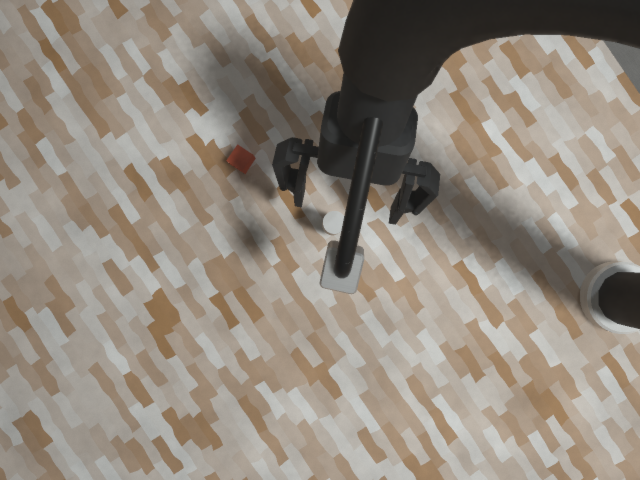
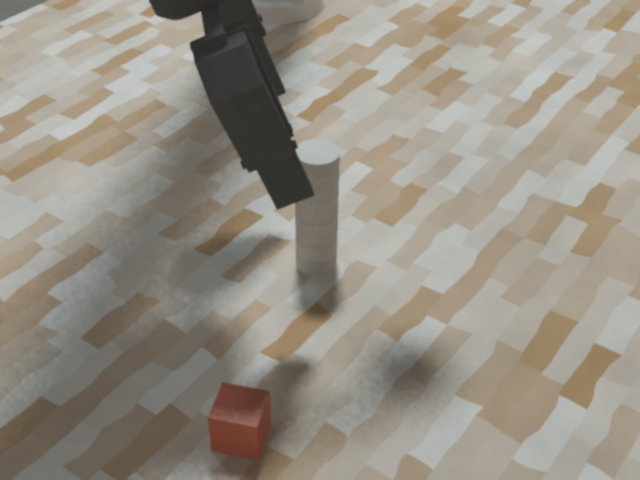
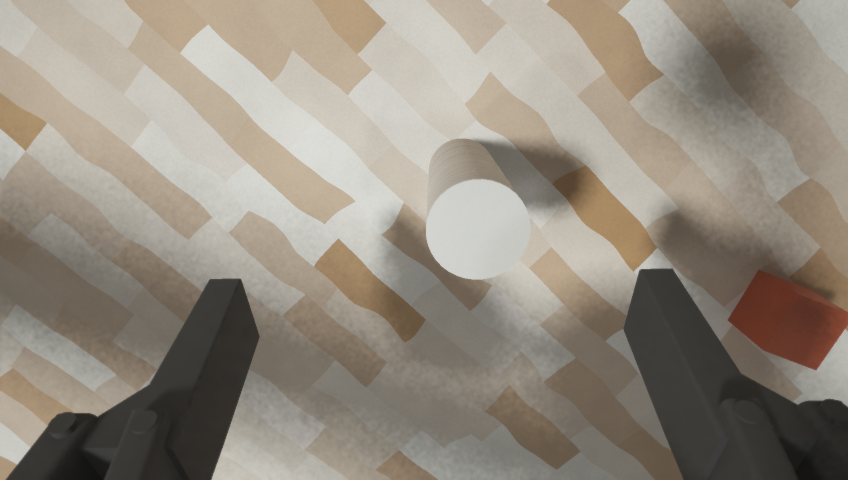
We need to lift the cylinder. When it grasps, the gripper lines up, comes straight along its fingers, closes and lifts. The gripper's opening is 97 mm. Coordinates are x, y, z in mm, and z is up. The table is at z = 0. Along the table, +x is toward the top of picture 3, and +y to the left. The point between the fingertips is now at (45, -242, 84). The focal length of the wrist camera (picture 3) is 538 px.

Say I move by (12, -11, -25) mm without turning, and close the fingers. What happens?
It's held firmly, and lifts cleanly.

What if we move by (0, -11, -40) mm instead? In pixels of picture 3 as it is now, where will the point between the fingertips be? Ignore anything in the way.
(470, 254)

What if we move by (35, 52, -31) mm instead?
(262, 149)

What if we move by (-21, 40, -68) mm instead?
(333, 280)

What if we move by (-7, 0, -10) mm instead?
(438, 314)
